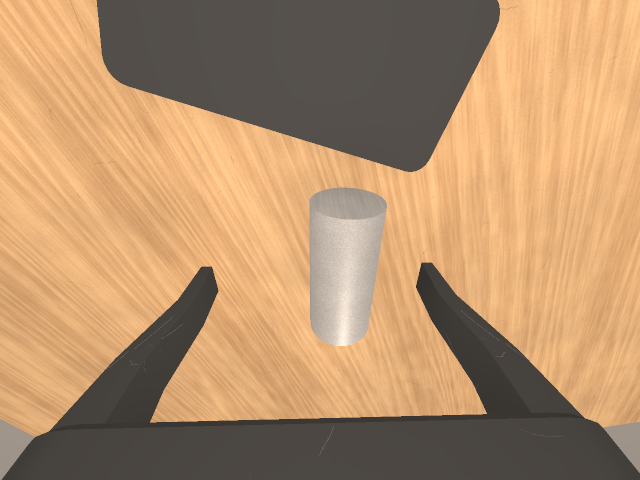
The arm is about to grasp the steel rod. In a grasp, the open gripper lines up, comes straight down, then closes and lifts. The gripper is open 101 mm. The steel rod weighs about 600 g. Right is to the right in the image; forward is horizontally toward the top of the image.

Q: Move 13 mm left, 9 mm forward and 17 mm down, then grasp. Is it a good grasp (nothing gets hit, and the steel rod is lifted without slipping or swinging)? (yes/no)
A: yes

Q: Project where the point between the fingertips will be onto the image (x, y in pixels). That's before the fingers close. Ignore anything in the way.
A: (292, 244)

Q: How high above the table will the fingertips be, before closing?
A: 10 mm

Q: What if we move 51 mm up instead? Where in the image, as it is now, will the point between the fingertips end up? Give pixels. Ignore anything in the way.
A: (319, 373)

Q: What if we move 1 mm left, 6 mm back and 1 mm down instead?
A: (316, 285)
